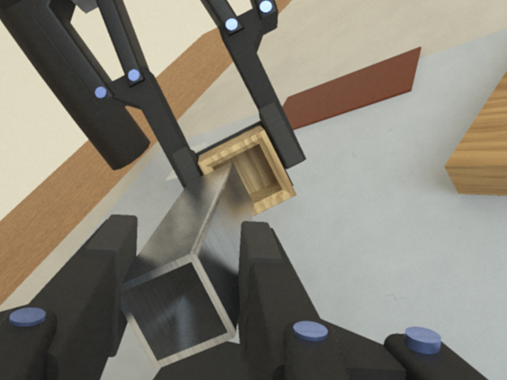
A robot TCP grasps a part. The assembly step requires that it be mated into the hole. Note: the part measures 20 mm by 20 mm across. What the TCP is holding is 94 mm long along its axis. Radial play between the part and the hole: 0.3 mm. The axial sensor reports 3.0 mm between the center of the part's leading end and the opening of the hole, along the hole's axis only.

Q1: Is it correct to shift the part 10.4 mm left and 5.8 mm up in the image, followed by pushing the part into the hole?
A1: No. That move goes the wrong way. Tilt the part's back end 7 degrees right and 2 degrees up in the image, pivoting on its tip. Shift the part 10.4 mm right and 5.8 mm up in the image. Then push it straight in.

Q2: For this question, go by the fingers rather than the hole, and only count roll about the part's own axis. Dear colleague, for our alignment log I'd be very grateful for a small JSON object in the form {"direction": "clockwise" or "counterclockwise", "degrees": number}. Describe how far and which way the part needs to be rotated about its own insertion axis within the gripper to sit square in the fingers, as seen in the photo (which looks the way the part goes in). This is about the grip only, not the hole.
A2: {"direction": "clockwise", "degrees": 30}

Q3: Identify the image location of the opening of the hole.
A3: (247, 179)

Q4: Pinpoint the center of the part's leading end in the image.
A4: (220, 195)

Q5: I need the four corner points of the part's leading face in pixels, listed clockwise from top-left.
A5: (186, 183), (232, 161), (255, 208), (209, 229)

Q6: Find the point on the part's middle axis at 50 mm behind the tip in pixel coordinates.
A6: (202, 240)

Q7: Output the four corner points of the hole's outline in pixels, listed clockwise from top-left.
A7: (212, 168), (259, 144), (283, 190), (235, 214)

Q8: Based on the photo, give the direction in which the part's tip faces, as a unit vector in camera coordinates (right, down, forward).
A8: [0.11, -0.17, 0.98]

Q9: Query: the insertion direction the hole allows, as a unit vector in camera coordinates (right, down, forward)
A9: [0.00, -0.13, 0.99]

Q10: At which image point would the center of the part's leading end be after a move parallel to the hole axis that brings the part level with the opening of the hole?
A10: (220, 194)

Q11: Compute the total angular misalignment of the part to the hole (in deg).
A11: 7 degrees
